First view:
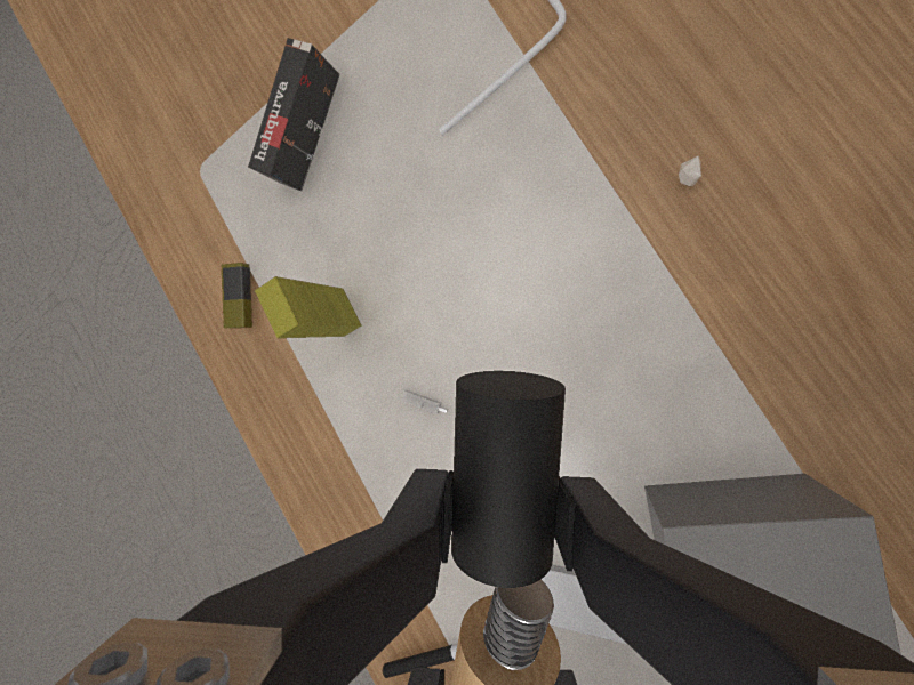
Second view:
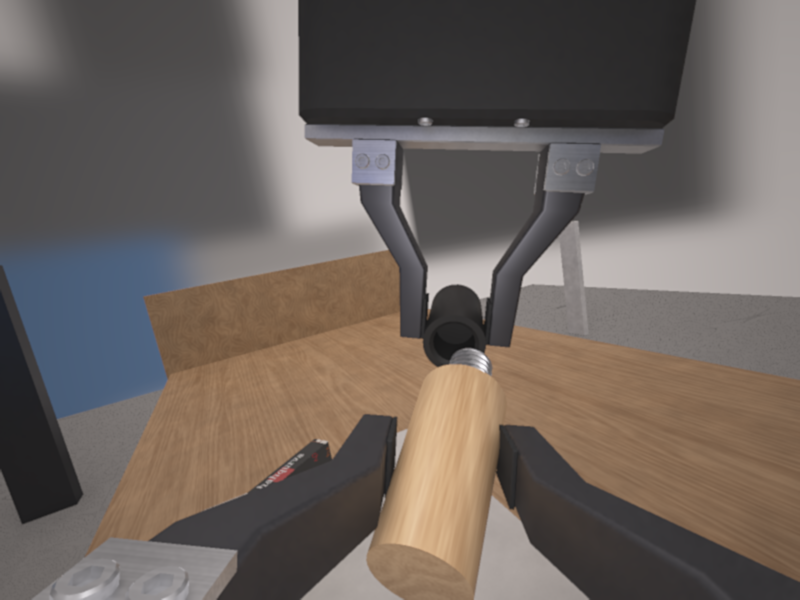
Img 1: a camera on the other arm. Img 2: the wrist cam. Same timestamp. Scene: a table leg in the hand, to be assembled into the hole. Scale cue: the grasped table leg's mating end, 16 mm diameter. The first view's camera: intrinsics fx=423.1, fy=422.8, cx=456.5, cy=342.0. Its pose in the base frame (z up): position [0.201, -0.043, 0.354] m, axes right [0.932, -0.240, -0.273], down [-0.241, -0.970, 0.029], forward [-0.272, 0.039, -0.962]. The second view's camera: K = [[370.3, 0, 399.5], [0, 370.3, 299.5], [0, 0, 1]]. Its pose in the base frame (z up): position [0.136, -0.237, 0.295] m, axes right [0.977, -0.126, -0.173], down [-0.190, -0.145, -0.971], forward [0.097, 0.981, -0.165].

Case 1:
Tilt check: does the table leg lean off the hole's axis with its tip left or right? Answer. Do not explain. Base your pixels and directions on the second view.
Right
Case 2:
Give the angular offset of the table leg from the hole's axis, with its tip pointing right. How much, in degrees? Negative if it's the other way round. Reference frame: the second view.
9
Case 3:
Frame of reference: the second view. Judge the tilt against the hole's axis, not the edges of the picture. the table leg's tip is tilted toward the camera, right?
yes
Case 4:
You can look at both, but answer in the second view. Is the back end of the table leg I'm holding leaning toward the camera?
No.
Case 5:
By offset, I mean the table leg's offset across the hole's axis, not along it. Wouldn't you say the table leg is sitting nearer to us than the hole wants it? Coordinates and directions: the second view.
No
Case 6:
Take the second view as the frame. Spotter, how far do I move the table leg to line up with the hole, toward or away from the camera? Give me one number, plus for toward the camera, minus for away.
+2.0 mm
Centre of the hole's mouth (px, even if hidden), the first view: [501, 550]
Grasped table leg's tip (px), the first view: [525, 593]
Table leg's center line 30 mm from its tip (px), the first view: [501, 667]
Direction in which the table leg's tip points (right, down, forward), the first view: [0.17, -0.92, -0.35]
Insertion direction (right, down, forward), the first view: [0.03, -0.99, -0.17]
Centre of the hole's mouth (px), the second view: [453, 344]
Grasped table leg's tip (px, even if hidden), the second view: [471, 364]
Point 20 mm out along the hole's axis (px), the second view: [452, 368]
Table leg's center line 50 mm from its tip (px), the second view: [442, 480]
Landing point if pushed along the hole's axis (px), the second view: [470, 349]
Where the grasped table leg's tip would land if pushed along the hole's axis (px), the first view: [527, 548]
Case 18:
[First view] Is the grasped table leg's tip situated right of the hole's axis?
Yes
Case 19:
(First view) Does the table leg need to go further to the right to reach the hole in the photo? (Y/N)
N
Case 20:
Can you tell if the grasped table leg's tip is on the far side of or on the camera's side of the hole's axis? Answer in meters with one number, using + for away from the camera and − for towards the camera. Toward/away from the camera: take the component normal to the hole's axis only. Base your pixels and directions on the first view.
0.0023
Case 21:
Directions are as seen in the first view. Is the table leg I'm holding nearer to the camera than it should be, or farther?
It's farther than it should be.
